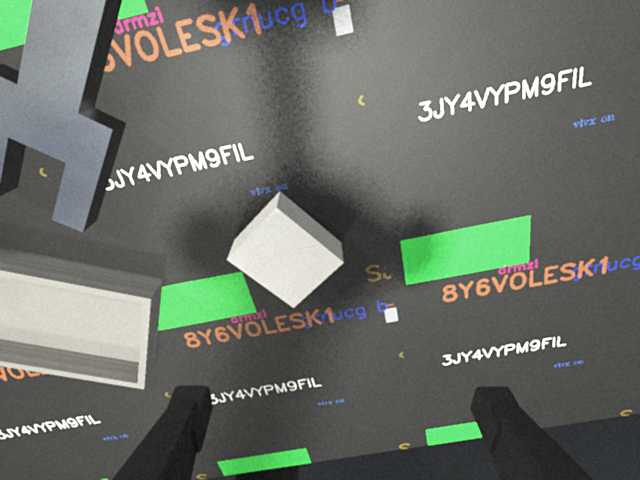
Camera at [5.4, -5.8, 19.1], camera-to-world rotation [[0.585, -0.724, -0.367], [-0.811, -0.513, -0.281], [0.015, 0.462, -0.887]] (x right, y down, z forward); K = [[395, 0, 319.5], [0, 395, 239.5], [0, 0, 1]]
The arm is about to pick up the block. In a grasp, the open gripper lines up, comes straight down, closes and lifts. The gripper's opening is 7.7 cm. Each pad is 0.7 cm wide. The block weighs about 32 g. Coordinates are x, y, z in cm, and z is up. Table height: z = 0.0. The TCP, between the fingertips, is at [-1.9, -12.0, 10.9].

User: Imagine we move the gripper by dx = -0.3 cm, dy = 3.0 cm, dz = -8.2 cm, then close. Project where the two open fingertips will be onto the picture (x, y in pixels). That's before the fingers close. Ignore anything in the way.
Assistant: [191, 230] and [358, 232]

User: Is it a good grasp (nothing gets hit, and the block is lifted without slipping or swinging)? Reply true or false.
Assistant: false

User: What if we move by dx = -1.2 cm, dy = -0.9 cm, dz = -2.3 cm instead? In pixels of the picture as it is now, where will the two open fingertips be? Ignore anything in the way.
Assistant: [231, 374] and [443, 374]

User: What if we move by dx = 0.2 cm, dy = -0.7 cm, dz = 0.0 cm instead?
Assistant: [236, 402] and [494, 403]

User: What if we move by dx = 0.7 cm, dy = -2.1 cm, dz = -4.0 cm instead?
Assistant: [291, 324] and [485, 326]

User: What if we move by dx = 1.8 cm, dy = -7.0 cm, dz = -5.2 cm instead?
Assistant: [397, 341] and [569, 342]
